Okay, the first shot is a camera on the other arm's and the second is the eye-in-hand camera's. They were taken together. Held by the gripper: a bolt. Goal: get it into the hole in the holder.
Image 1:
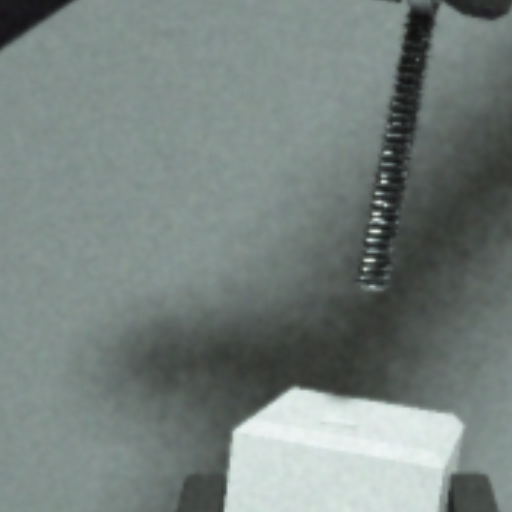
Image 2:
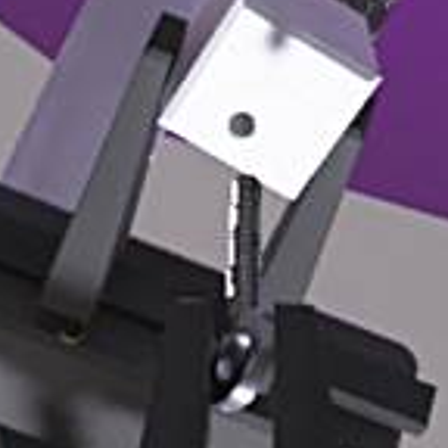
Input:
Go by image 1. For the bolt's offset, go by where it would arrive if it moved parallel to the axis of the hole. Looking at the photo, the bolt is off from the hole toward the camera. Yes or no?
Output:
Yes

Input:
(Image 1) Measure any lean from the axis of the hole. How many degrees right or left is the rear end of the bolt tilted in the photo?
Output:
3° right.

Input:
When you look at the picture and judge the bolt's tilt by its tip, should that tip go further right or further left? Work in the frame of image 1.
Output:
The tip should go further right.

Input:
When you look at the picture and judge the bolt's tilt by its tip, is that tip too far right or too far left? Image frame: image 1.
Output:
The tip is too far left.

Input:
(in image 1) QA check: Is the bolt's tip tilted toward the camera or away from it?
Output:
The tip is tilted 8° away from the camera.

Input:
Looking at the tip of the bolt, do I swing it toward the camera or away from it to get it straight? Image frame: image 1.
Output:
Toward

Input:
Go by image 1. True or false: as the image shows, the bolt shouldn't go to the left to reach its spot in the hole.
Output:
False

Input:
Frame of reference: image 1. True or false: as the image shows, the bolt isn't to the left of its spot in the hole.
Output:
True

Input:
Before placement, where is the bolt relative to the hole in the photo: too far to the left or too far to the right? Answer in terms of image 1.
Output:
It's too far to the right.
